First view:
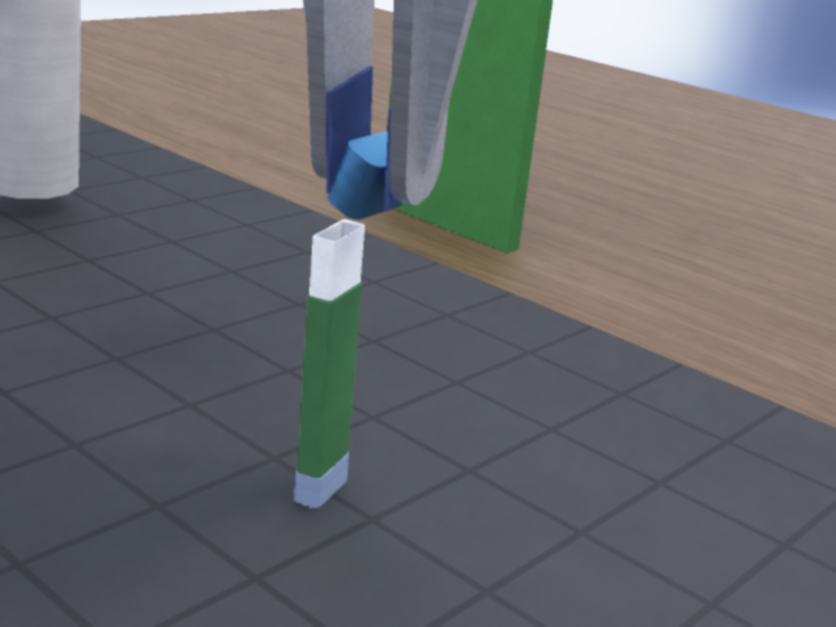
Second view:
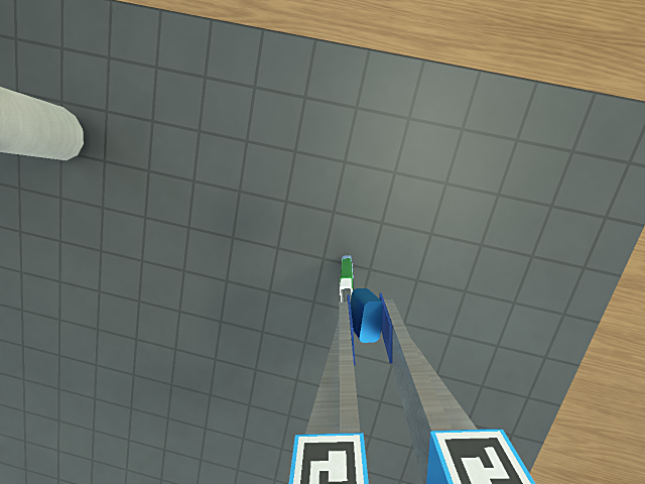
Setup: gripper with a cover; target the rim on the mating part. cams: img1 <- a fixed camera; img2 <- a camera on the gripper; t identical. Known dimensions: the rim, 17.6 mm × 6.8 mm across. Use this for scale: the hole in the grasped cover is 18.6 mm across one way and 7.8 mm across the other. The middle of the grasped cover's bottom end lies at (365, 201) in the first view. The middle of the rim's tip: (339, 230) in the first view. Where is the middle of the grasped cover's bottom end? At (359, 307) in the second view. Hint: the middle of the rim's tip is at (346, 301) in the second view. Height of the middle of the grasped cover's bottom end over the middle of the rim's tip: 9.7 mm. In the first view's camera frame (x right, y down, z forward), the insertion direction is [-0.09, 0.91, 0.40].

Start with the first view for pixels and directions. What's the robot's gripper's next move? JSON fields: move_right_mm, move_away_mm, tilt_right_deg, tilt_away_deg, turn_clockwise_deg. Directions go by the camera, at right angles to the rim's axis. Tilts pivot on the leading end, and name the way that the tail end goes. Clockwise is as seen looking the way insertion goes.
{"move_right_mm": -6.1, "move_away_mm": 3.0, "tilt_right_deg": -16, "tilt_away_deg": 14, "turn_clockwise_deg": -13}
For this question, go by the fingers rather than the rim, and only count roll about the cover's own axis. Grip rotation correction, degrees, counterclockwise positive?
+11°
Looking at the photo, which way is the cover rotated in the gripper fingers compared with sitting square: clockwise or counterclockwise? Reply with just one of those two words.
clockwise
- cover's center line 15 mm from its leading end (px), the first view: (385, 153)
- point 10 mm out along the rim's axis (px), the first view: (341, 194)
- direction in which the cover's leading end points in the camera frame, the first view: [-0.36, 0.74, 0.57]
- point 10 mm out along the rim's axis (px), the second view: (346, 308)
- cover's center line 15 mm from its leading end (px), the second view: (370, 320)
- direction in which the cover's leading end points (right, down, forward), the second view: [-0.27, -0.23, 0.94]
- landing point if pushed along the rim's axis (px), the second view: (358, 300)
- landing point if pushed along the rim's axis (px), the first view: (362, 236)
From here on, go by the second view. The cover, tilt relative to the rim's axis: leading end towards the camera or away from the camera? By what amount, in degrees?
towards, 4 degrees
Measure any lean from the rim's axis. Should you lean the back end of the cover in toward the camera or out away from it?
toward
